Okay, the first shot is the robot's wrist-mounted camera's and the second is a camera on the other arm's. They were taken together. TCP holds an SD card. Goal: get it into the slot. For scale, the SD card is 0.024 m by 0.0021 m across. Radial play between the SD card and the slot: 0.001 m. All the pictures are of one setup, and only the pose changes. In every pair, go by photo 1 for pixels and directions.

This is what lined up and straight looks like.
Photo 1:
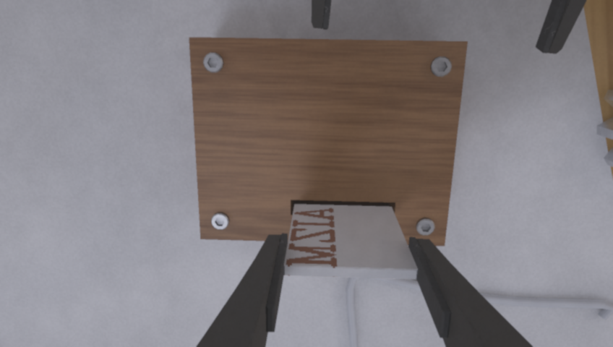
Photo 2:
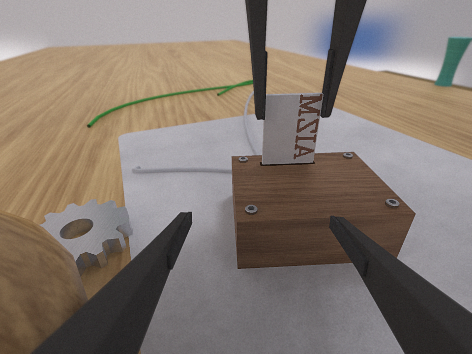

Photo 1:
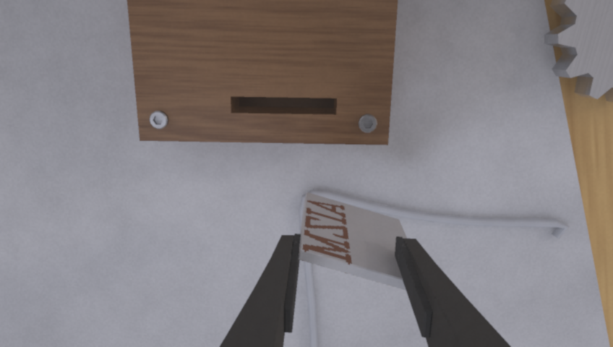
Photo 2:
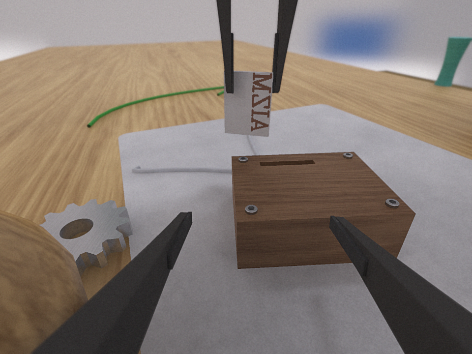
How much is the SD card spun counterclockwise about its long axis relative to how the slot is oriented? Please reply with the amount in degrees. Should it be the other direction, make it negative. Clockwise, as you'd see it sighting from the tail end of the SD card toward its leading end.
-16
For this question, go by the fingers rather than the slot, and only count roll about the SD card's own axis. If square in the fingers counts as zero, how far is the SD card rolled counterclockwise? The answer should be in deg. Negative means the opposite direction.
-16
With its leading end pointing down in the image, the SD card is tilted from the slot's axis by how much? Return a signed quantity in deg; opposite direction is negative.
0
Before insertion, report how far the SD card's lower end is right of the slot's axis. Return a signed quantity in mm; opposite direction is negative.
16.9
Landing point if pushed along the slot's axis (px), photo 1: (350, 202)
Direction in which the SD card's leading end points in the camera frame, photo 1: [0.03, -0.28, 0.96]
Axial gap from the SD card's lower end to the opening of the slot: 5.2 mm

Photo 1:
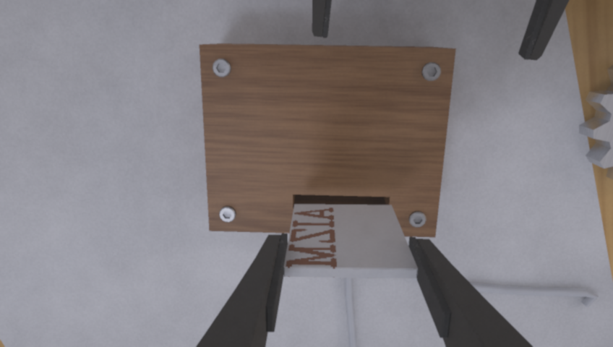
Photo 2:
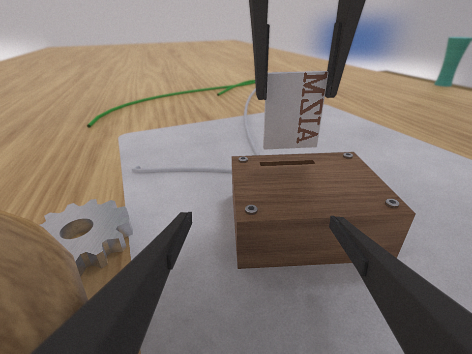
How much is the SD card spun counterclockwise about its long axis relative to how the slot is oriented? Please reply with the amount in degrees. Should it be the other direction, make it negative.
1
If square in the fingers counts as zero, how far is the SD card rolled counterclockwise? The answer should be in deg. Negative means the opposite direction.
1
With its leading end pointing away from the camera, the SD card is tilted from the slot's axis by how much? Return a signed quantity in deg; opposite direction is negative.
0
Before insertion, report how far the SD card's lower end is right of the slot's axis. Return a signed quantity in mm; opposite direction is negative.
0.3
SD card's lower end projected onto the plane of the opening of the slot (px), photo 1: (341, 196)
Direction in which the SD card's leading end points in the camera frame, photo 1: [0.03, -0.29, 0.96]
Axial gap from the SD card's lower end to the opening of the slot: 8.9 mm

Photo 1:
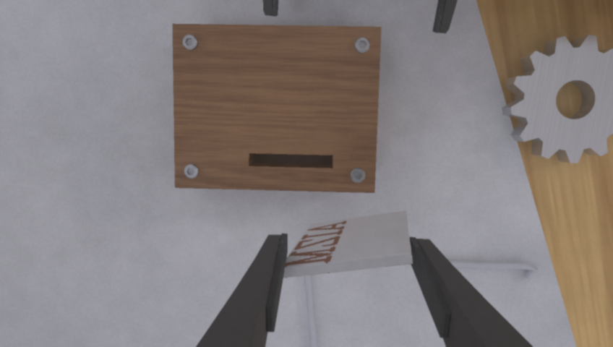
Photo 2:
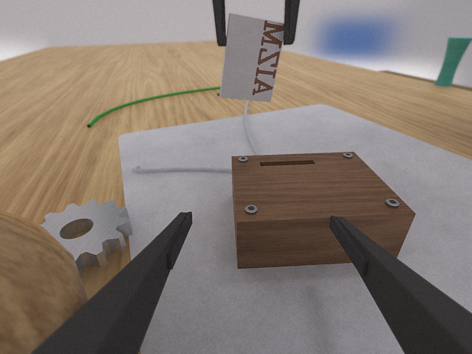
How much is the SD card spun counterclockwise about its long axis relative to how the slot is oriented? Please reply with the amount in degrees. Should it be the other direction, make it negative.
12
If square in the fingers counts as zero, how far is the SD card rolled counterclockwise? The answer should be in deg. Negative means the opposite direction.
12
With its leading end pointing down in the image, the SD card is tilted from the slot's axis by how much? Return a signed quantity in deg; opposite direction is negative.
-2
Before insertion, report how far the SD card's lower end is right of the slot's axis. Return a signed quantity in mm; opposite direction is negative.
18.6
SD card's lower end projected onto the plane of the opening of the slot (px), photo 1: (350, 201)
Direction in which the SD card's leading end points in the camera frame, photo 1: [0.19, -0.15, 0.97]
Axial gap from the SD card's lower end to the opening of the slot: 27.3 mm

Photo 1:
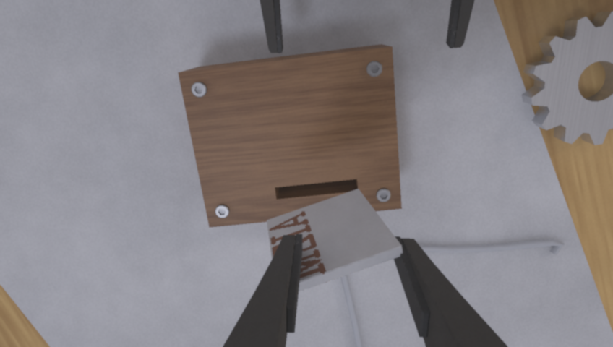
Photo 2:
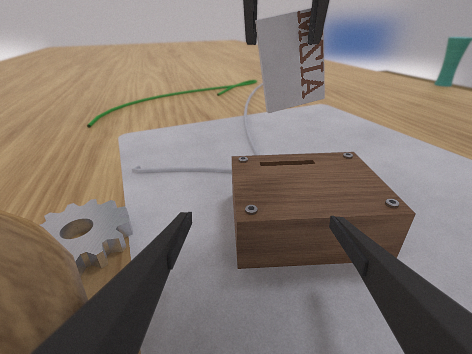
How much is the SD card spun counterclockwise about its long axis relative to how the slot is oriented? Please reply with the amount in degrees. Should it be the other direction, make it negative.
10
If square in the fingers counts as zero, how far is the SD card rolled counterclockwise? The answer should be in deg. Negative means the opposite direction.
18
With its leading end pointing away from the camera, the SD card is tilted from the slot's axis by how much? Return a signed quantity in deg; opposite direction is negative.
1
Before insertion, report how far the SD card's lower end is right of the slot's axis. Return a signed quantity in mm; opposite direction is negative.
-0.5
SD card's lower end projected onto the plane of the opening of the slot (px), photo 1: (315, 172)
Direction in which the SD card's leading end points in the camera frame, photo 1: [-0.14, -0.29, 0.95]
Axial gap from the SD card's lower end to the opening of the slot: 29.0 mm
